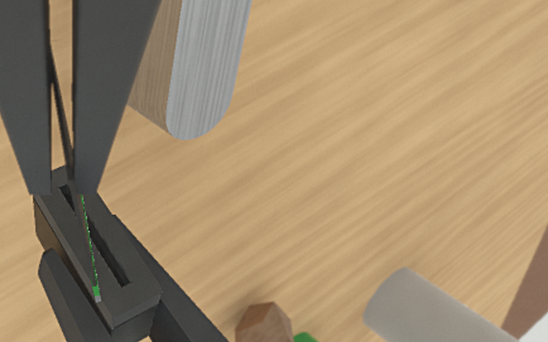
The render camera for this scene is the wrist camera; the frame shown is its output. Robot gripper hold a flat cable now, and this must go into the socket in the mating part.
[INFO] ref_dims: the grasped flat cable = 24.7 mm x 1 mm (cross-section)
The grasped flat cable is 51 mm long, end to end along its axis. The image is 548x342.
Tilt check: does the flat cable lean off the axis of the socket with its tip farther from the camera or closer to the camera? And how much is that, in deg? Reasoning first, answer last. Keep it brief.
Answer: If it were straight, the flat cable would be seen about 29° from end-on
It's seen about 21° from end-on
Its tail end leans 29 - 21 = 8° closer to the camera, so its tip points farther from the camera
=> Farther, 8°

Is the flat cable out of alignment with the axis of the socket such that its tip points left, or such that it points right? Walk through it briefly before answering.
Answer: Tip at (87, 239)
50 mm back along its center line: (56, 94)
If it were straight, that would be at (98, 50)
The difference has a component of 38.2 px left
At about 7.93 px/mm, that's 38.2 / 7.93 = 4.8 mm
Its tail end leans asin(4.8 / 50) = 6° that way, so its tip points right
=> Right

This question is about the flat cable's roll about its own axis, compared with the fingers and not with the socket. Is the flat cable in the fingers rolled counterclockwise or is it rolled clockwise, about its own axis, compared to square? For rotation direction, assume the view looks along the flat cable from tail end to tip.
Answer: Counterclockwise

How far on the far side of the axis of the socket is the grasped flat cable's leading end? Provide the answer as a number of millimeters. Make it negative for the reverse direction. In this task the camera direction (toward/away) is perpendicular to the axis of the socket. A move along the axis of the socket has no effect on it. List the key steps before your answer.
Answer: Tip at (87, 239), socket at (92, 231)
Gap along the axis ≈ 1.9 mm
Pushed straight in, it lands at (87, 244)
Its miss has a component of 13.2 px closer to the camera
Scale that way ≈ 4.42 px/mm
Offset = 13.2 / 4.42 = 3.0 mm
=> -3.0

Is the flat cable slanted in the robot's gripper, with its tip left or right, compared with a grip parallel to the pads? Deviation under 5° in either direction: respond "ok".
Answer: Right

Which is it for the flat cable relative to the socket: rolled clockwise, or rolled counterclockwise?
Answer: Clockwise

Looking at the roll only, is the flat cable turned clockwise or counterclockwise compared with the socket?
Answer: Clockwise
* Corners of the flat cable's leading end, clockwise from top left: (75, 185), (80, 184), (101, 300), (96, 301)
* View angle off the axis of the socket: 30°
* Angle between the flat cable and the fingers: 10°
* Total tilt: 10°
